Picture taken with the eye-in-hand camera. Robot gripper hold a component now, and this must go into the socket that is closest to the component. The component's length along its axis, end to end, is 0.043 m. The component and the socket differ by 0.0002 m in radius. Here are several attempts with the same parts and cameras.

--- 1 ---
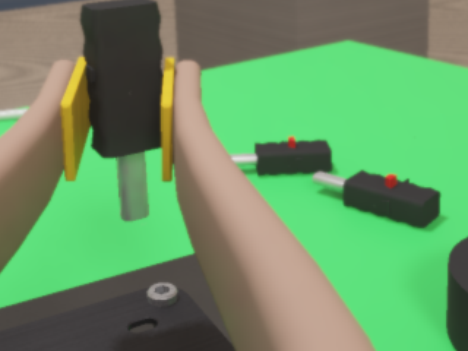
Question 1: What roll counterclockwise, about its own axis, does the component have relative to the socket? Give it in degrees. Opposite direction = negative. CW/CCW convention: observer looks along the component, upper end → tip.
0
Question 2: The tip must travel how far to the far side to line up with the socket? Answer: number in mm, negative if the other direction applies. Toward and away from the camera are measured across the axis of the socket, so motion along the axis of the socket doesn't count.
-0.1
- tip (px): [135, 216]
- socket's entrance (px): [142, 324]
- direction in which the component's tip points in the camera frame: [0.05, 0.97, 0.22]

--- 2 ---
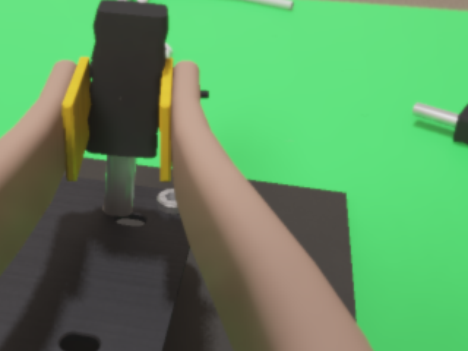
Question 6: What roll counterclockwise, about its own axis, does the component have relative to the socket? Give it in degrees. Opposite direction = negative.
9
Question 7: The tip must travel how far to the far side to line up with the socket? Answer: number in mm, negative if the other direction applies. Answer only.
-2.1
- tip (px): [117, 211]
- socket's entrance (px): [130, 218]
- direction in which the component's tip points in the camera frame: [-0.10, 0.94, 0.32]

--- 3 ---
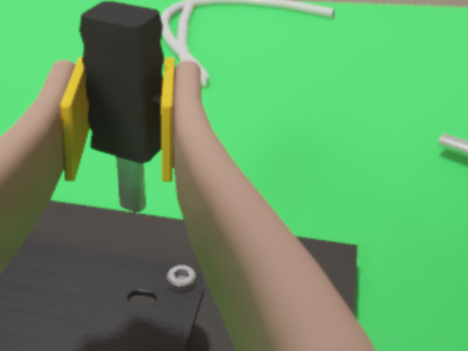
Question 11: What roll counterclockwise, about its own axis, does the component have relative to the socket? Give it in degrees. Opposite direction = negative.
-14
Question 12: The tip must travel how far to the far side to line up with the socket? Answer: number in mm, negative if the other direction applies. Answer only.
1.3
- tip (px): [132, 205]
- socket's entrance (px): [142, 297]
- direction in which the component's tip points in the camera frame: [0.02, 0.90, 0.43]

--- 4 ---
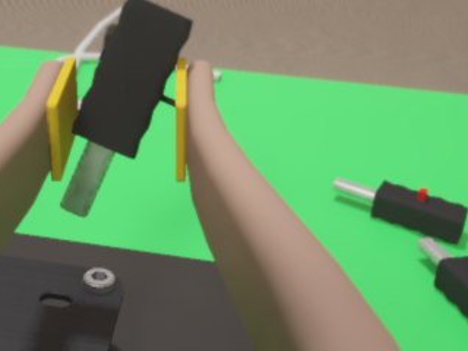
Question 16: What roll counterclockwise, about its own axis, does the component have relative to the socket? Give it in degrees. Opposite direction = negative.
0
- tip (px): [73, 210]
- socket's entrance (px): [55, 298]
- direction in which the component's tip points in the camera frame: [-0.41, 0.91, 0.07]

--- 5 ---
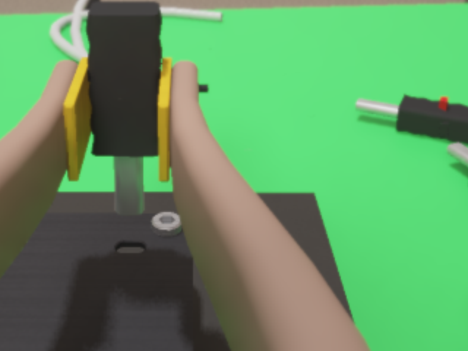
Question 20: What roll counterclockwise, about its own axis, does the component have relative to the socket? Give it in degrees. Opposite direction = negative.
0
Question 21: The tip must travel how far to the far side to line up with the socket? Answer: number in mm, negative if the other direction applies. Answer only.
0.0
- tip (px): [129, 210]
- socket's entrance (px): [130, 246]
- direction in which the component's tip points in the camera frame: [-0.01, 0.94, 0.34]

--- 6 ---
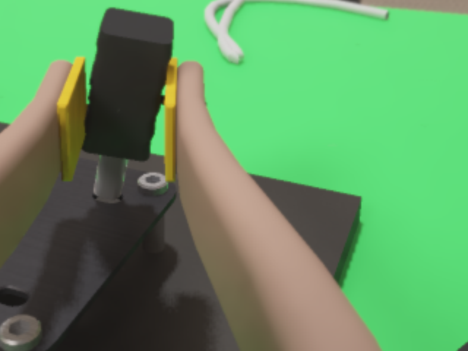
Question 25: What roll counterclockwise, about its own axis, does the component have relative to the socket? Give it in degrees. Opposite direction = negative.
23
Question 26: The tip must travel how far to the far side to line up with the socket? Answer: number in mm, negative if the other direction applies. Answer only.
0.0
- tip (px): [107, 192]
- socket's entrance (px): [107, 196]
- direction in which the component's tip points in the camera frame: [-0.19, 0.81, 0.56]

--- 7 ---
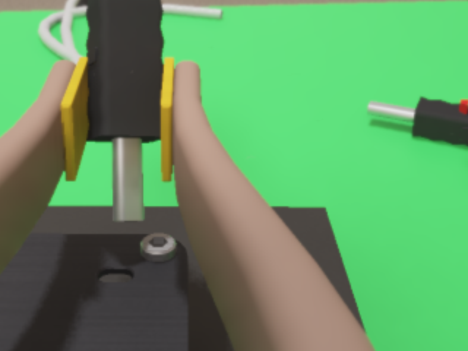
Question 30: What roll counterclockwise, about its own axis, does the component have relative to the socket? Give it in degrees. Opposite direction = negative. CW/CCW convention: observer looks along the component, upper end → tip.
28
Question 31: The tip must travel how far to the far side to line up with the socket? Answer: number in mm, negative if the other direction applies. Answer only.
-5.7
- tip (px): [128, 221]
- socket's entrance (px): [115, 274]
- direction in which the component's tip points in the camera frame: [0.04, 0.97, -0.25]

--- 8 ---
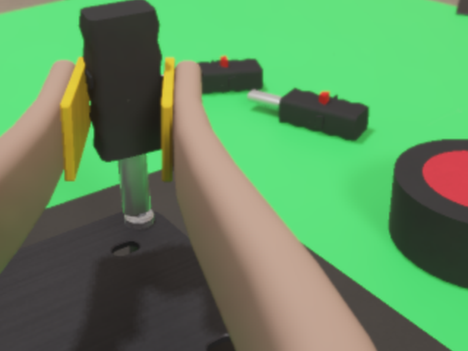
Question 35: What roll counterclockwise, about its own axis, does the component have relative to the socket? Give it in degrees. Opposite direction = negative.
-13
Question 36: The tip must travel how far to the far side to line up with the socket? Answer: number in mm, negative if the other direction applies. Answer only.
2.3
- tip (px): [137, 209]
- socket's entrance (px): [125, 247]
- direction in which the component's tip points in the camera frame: [0.06, 0.93, 0.35]
